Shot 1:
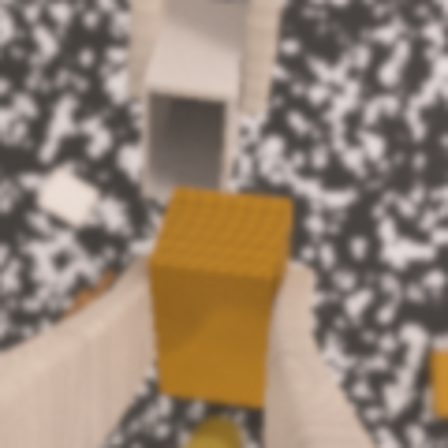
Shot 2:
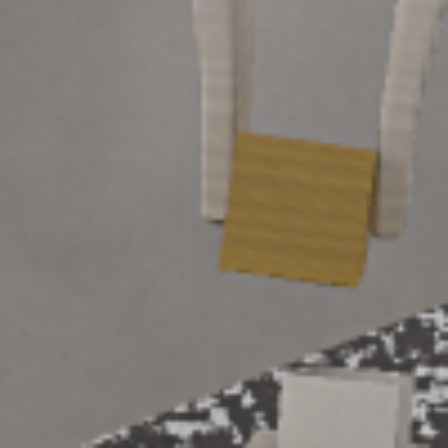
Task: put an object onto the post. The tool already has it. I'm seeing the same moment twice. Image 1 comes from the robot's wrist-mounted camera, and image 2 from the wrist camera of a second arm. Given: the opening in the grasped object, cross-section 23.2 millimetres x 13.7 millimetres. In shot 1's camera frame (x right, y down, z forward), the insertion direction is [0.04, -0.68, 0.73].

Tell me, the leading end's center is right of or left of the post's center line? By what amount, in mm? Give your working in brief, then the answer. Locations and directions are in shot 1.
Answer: Leading end at (234, 260), post at (184, 148)
Gap along the axis ≈ 11.3 mm
Pushed straight on, it lands at (244, 206)
Its miss has a component of 70.5 px right
Scale that way ≈ 6.66 px/mm
Offset = 70.5 / 6.66 = 10.6 mm
So: 10.6 mm right
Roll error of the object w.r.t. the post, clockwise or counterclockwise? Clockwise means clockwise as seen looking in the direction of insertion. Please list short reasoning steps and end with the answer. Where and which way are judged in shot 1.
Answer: Across its leading end, its midline runs from (179, 253) to (289, 266)
Matched to the post, that would run from (179, 249) to (289, 270)
So it's rolled about 5° counterclockwise
So: counterclockwise
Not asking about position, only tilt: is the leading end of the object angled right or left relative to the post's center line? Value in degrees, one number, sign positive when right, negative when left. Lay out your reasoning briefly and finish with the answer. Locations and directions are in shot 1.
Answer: Leading end at (234, 260)
10 mm back along its center line: (221, 308)
If it were straight, that would be at (224, 311)
The difference has a component of 4.4 px left
At about 7.16 px/mm, that's 4.4 / 7.16 = 0.6 mm
Its rear end leans asin(0.6 / 10) = 3° that way, so its leading end points right
So: 3
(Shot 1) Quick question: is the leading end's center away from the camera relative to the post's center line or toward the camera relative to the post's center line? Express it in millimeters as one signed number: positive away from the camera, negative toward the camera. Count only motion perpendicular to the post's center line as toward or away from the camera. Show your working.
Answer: Shot 1: leading end at (234, 260), post at (184, 148)
Shot 2: leading end at (296, 272), post at (353, 374)
Let g be the gap along the axis, d the offset away from shot 1's camera, and s the offset to the right in shot 1
s ≈ 10.6 mm
In shot 1 it looks 13.9 mm out along the axis: 0.68 g + 0.74 d - 0.04 s = 13.9
In shot 2 it looks 12.0 mm out along the axis: 1.0 g + 0.06 d + 0.01 s = 12.0
Solving: g = 11.4 mm, d = 8.9 mm
So: 8.9
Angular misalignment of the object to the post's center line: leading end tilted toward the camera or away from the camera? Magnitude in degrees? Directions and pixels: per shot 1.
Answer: 4 degrees away
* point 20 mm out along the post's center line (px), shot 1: (159, 246)
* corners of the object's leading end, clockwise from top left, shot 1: (175, 184), (291, 197), (288, 328), (183, 315)
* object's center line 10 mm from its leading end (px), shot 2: (307, 193)
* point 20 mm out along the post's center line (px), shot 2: (369, 204)
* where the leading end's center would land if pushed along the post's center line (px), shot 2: (288, 362)
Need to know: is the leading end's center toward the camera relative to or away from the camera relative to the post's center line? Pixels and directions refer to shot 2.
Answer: away
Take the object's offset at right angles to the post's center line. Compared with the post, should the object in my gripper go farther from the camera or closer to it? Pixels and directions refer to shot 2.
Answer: It should go closer to the camera.
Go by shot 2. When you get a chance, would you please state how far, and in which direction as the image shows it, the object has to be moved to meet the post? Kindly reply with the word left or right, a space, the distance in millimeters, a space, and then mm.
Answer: right 8.0 mm
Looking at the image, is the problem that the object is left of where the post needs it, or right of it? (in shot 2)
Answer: It's left of it.
